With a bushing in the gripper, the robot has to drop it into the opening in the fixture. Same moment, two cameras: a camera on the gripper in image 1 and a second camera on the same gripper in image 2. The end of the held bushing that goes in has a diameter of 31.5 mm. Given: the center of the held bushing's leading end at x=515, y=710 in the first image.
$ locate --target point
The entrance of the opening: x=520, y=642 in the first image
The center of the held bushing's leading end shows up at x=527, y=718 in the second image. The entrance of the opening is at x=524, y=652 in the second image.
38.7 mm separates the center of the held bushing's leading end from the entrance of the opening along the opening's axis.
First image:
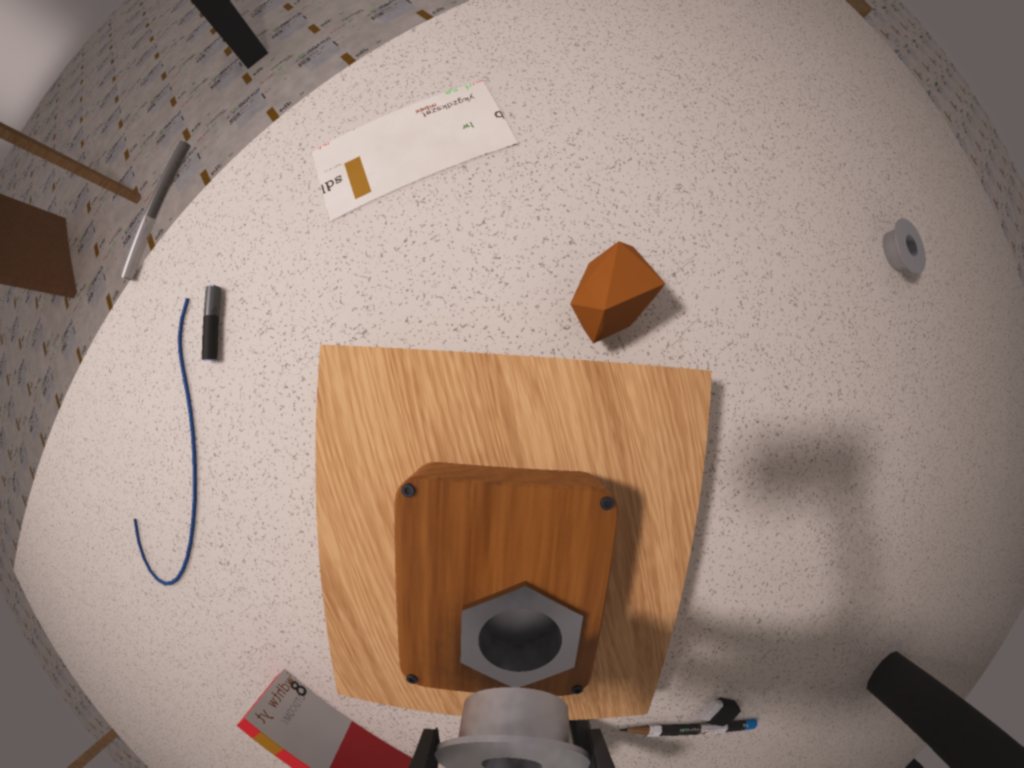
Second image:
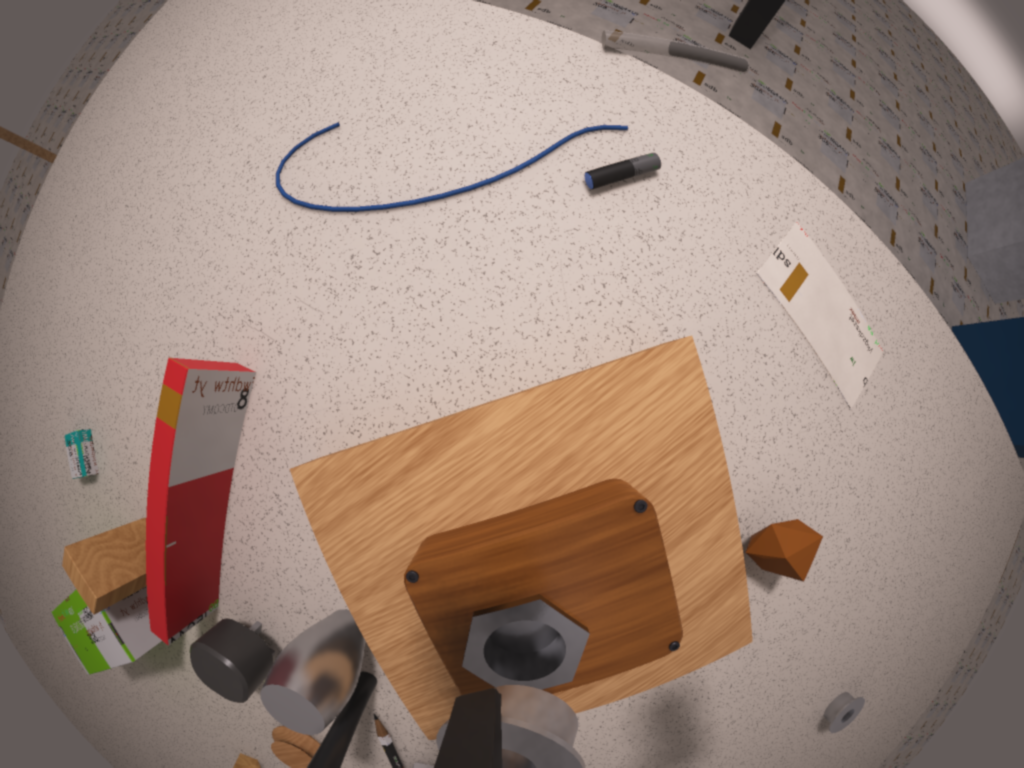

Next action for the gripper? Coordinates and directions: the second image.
Swing the bushing's tail end 18° to the right and 3° toward the viewer, pivoting on its leading end. Shift the bushing 2 mm away from the viewer. Then guide it straight in.
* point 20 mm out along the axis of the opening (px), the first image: x=521, y=674
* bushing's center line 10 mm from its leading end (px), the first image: x=513, y=737
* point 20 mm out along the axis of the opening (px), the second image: x=526, y=685
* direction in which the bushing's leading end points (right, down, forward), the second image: [0.31, -0.06, 0.95]
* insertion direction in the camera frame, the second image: [0.00, 0.00, 1.00]
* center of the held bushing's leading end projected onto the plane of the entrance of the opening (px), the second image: x=524, y=648
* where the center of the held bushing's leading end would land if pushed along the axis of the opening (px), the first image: x=515, y=640

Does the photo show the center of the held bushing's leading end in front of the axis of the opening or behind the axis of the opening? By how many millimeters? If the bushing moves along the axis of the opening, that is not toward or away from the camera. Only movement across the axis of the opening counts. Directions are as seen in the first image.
1 mm in front
